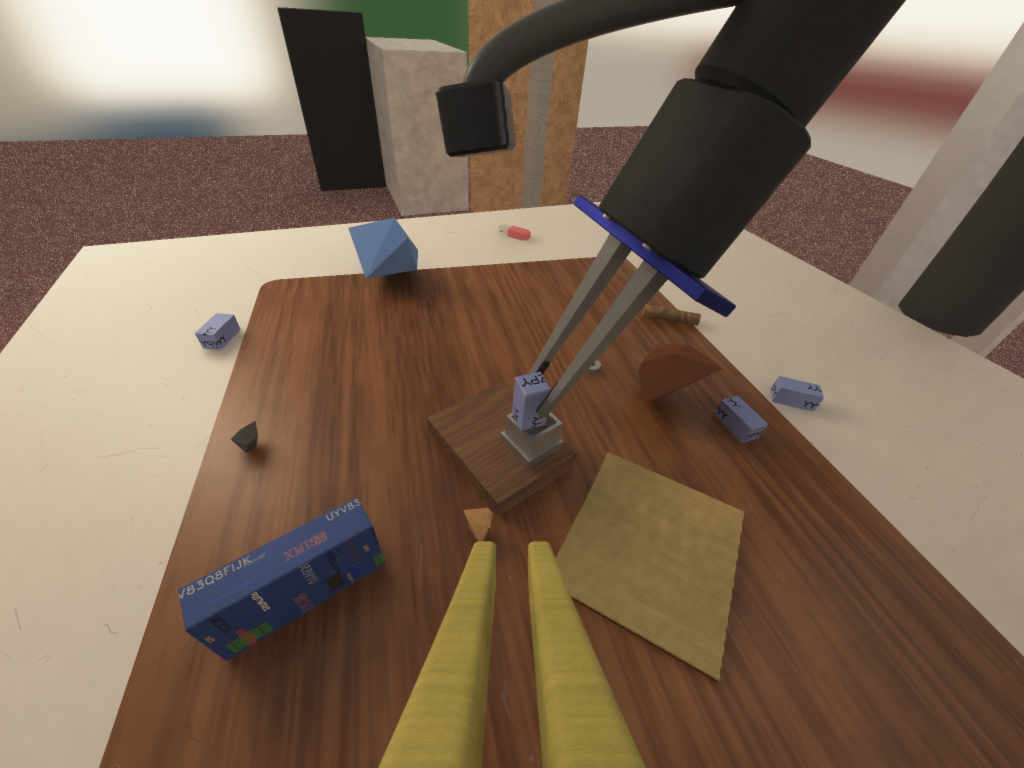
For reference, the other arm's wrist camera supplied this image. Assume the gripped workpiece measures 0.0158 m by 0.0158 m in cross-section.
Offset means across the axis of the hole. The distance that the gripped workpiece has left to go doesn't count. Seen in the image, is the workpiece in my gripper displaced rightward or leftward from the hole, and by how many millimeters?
Leftward, 3.7 mm

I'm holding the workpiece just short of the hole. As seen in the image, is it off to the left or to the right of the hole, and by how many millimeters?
To the left, 3.7 mm

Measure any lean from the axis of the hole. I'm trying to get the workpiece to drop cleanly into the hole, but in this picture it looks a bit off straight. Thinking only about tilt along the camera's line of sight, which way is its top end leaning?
Toward the camera

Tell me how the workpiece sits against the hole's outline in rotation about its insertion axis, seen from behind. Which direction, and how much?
Clockwise, 17 degrees

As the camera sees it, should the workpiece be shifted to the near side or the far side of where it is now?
the far side
